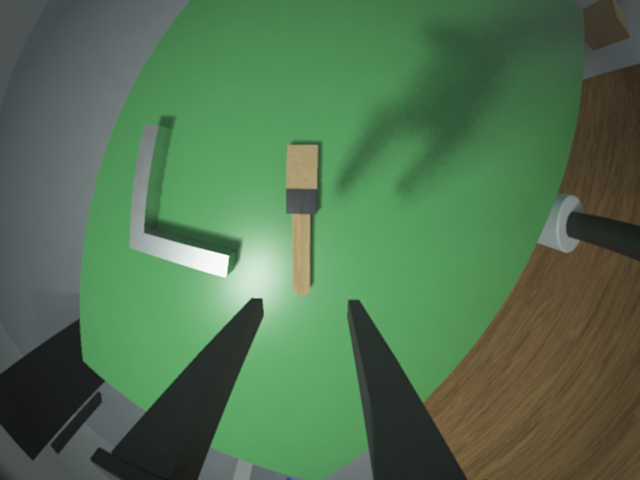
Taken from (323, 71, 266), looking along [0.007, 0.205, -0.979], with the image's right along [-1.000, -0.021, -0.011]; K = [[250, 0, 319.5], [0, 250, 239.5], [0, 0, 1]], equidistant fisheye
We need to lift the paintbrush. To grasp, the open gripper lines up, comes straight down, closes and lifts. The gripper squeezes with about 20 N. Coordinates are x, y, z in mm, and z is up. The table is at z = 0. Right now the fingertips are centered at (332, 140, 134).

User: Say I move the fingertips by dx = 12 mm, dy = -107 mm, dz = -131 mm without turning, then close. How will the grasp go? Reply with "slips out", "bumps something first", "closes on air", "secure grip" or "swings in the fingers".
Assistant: secure grip
